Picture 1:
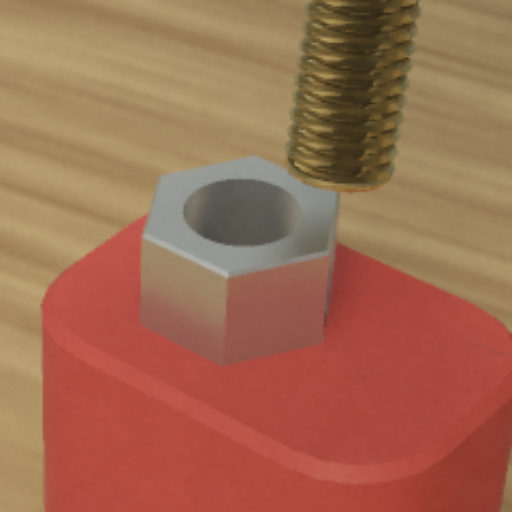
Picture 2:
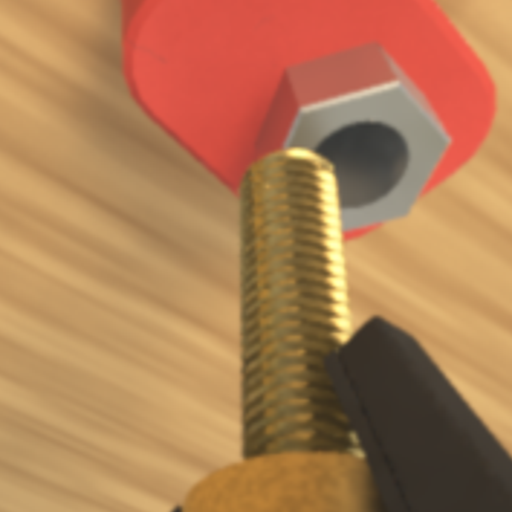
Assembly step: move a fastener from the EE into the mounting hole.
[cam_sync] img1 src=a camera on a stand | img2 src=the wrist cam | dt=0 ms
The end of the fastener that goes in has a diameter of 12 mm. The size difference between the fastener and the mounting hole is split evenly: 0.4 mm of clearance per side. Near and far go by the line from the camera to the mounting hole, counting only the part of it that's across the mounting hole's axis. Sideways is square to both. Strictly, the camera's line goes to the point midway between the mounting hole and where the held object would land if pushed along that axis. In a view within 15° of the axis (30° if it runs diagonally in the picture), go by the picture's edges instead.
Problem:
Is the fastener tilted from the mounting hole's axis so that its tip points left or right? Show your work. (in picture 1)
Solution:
Tip at (337, 171)
10 mm back along its center line: (351, 82)
If it were straight, that would be at (345, 90)
The difference has a component of 5.9 px right
At about 9.74 px/mm, that's 5.9 / 9.74 = 0.6 mm
Its rear end leans asin(0.6 / 10) = 3° that way, so its tip points left
Answer: left
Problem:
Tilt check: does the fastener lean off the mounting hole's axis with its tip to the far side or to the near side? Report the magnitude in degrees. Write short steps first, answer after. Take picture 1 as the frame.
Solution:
Tip at (337, 171)
10 mm back along its center line: (351, 82)
If it were straight, that would be at (345, 90)
The difference has a component of 9.0 px to the far side
At about 5.1 px/mm, that's 9.0 / 5.1 = 1.8 mm
Its rear end leans asin(1.8 / 10) = 10° that way, so its tip points to the near side
Answer: 10° to the near side
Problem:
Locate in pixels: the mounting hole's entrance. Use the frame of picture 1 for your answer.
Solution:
(242, 211)
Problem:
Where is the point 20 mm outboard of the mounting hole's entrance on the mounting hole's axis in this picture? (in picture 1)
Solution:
(251, 51)
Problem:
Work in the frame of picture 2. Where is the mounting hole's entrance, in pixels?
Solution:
(356, 166)
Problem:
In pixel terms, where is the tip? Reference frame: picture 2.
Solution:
(286, 184)
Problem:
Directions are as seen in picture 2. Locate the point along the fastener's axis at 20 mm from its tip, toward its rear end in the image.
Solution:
(293, 303)
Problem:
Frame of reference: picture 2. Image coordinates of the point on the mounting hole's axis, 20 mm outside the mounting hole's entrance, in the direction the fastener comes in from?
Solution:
(395, 257)
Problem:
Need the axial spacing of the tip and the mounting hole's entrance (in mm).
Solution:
5.2
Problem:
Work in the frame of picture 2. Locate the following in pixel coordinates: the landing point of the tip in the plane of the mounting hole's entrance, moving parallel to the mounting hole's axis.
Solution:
(280, 163)
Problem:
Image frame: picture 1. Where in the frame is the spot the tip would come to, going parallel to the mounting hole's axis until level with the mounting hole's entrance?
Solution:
(334, 211)
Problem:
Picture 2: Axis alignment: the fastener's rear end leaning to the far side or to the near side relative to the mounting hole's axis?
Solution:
far side
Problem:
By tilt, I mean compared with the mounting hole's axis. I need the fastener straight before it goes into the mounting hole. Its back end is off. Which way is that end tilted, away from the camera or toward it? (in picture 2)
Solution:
Away from the camera.
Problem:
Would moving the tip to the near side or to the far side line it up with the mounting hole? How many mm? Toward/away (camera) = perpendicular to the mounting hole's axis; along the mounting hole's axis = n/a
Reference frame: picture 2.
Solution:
4.9 mm to the far side
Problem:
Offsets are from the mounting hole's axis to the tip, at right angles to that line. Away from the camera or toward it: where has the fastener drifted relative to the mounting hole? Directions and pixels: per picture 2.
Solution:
Toward it
